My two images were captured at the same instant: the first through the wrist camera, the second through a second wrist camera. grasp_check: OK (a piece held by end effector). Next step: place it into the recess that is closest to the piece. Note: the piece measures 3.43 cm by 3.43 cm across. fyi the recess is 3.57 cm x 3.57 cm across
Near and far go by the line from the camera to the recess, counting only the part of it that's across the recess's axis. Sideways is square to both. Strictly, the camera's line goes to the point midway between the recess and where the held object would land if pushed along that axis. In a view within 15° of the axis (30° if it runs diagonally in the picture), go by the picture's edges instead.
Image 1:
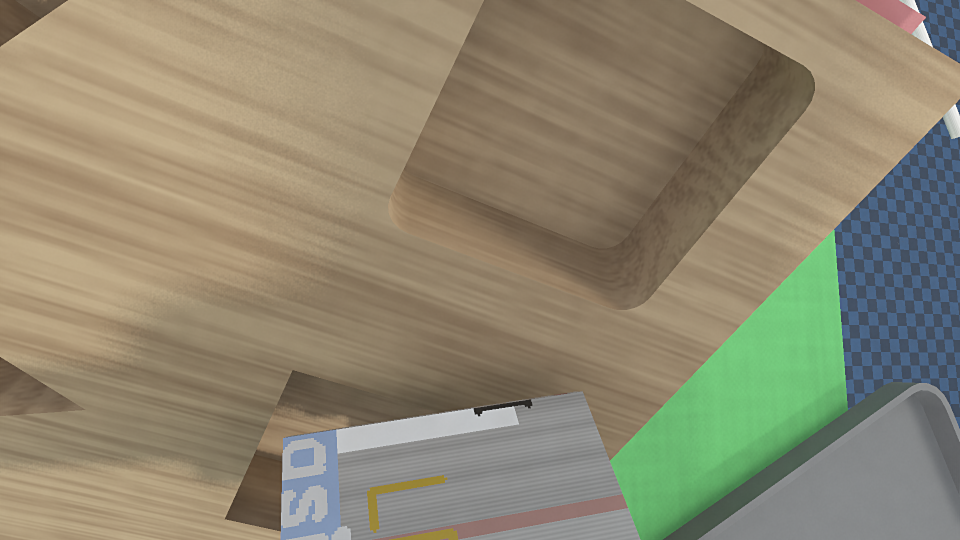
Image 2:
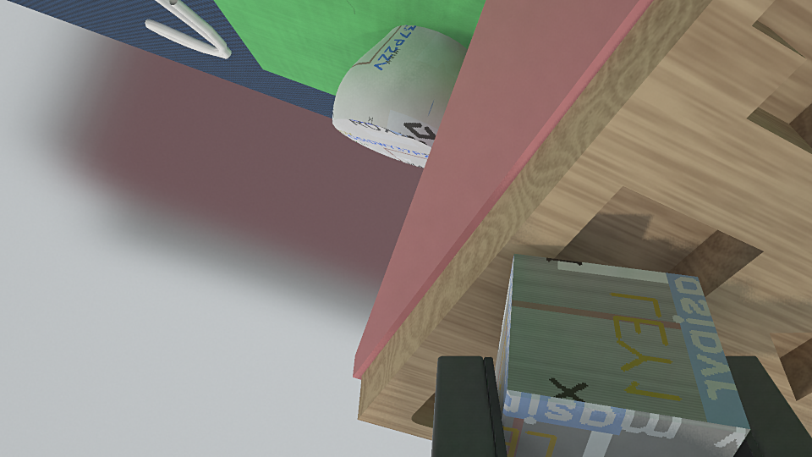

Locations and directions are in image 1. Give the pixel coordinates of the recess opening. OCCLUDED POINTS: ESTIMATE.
[376, 482]

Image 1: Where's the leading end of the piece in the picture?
[441, 488]

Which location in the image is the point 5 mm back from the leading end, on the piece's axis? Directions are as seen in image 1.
[447, 524]

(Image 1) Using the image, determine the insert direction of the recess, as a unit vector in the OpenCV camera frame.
[-0.03, -0.60, 0.80]

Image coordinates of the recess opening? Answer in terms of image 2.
[633, 277]

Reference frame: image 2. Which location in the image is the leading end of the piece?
[585, 324]

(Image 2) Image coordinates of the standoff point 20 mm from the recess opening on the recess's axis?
[663, 355]

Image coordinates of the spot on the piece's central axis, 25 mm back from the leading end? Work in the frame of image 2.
[595, 427]

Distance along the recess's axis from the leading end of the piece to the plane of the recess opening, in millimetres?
6.6 mm

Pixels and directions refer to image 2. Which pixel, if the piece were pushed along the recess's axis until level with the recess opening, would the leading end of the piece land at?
[578, 301]

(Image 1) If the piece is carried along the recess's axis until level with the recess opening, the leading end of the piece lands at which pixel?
[441, 446]

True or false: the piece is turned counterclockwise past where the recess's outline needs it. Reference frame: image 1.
True

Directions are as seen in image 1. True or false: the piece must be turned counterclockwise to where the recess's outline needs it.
False

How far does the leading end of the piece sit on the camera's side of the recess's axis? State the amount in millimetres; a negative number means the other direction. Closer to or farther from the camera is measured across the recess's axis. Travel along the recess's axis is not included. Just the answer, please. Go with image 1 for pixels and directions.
8.9

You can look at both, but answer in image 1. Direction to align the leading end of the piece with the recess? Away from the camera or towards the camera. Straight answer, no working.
away

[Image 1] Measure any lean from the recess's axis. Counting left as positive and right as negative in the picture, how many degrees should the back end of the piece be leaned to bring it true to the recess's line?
10°

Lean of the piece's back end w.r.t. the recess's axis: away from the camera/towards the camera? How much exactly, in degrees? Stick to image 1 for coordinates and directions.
away, 4 degrees

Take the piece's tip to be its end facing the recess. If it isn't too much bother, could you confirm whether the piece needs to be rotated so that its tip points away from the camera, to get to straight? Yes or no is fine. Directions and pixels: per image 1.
Yes

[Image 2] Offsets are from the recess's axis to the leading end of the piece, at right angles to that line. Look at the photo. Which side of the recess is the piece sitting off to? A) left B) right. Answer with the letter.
A
